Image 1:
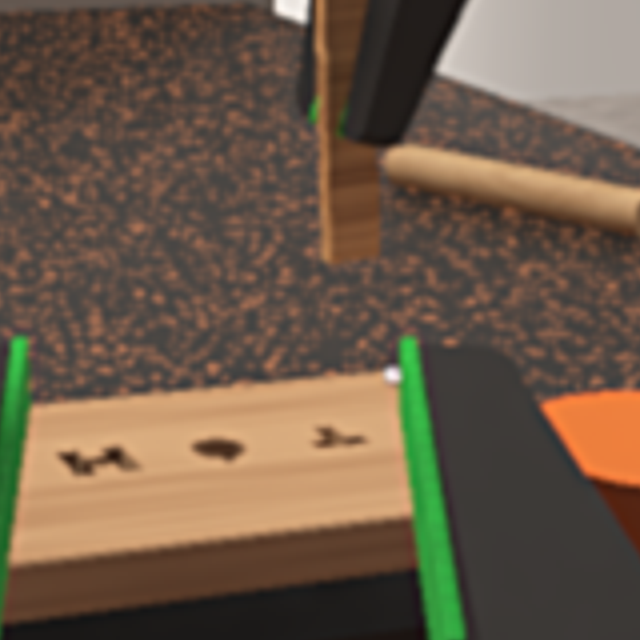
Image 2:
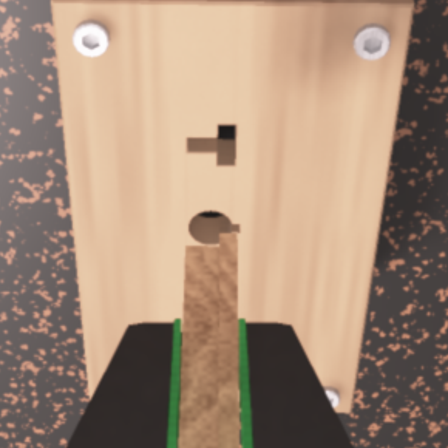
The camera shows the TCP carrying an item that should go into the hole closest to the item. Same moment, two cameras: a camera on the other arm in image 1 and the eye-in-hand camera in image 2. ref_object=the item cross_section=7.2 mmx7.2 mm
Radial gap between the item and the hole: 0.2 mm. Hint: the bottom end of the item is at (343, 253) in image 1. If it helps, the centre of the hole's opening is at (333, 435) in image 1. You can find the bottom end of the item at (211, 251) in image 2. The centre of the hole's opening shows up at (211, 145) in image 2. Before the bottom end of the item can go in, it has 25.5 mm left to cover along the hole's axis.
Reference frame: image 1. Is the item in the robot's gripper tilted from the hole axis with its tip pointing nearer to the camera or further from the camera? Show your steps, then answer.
If it were straight, the item would be seen about 75° from end-on
It's seen about 73° from end-on
Its tail end leans 75 - 73 = 2° nearer to the camera, so its tip points further from the camera
Answer: Further
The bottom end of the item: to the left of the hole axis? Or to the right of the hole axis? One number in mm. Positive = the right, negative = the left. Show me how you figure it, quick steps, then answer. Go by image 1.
Tip at (343, 253), hole at (333, 435)
Gap along the axis ≈ 25.5 mm
Pushed straight in, it lands at (334, 435)
Its miss has a component of 0.8 px to the right
Scale that way ≈ 7.39 px/mm
Offset = 0.8 / 7.39 = 0.1 mm
Answer: +0.1
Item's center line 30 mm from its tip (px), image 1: (338, 27)
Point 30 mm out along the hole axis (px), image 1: (344, 221)
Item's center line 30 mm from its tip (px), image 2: (209, 424)
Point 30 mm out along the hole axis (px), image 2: (211, 272)
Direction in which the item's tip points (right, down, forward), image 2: [0.01, -0.75, 0.66]
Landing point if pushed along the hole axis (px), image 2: (211, 145)
